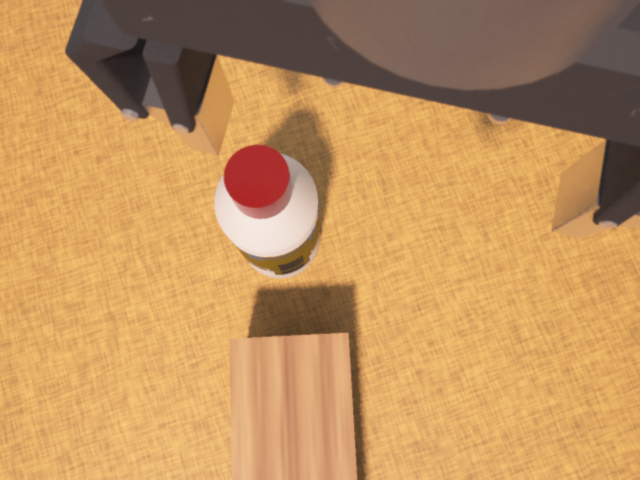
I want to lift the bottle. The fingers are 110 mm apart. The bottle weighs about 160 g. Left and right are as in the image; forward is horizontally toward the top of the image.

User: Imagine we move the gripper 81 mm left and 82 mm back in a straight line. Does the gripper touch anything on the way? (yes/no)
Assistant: no
